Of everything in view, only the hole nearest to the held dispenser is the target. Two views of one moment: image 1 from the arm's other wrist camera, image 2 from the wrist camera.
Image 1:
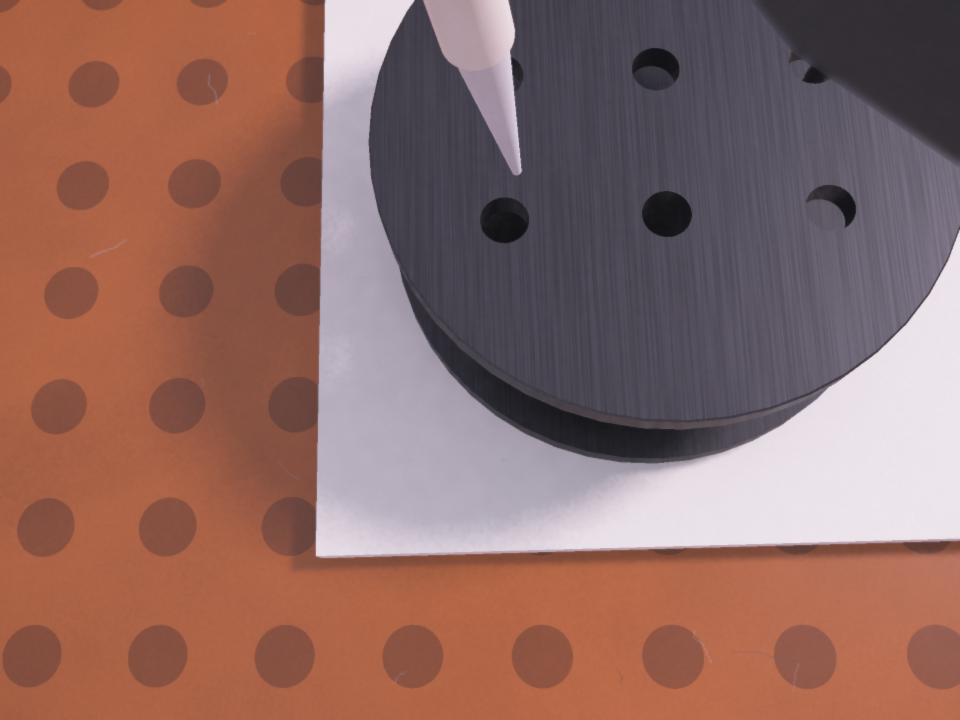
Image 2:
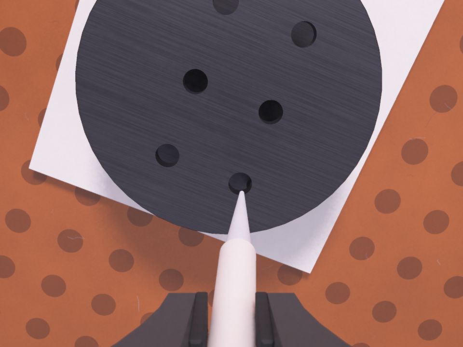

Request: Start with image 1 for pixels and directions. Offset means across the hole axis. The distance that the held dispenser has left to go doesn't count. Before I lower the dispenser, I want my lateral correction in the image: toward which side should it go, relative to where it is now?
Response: The left.
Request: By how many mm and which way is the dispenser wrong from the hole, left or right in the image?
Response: 2.3 mm right
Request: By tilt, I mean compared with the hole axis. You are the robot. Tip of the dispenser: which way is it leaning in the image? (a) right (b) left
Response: a
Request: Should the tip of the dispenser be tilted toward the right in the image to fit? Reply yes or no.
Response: no
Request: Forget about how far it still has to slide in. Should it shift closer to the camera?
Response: Yes
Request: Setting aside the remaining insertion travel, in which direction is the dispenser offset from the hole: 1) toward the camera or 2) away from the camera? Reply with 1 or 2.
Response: 2
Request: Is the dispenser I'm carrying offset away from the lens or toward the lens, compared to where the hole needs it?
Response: It's offset away from the lens.
